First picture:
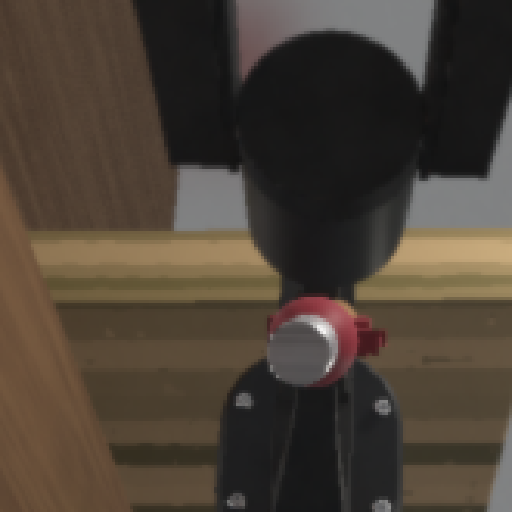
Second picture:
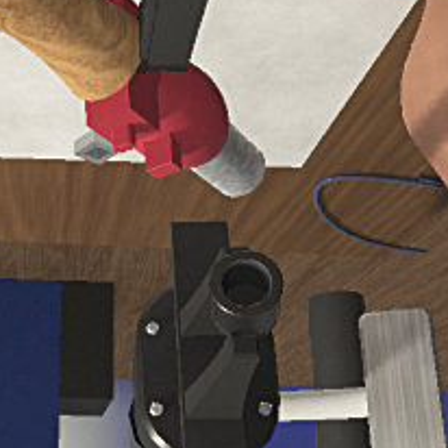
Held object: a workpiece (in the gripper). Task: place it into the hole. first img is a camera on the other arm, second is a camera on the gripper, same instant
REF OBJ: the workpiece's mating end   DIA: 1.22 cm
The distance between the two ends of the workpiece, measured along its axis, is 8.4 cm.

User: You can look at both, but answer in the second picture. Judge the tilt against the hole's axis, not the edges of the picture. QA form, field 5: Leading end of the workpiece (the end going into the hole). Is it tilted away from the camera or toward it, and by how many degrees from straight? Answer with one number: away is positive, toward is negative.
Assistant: 7.0°

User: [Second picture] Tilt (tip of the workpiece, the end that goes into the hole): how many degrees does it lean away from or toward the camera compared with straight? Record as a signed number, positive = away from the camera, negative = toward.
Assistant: 7.0°

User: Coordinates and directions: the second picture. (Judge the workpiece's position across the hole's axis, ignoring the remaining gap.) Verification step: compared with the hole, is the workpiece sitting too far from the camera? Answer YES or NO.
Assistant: YES

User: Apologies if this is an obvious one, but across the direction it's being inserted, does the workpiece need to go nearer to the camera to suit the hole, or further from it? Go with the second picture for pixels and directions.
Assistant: nearer

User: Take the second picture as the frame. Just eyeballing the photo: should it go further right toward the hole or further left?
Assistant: It should go further right.

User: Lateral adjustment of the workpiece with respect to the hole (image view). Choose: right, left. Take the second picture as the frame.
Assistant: Right

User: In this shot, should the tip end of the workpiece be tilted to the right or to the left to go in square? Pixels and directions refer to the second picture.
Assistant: It should be tilted to the left.

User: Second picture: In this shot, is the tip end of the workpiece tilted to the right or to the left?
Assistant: It's tilted to the right.
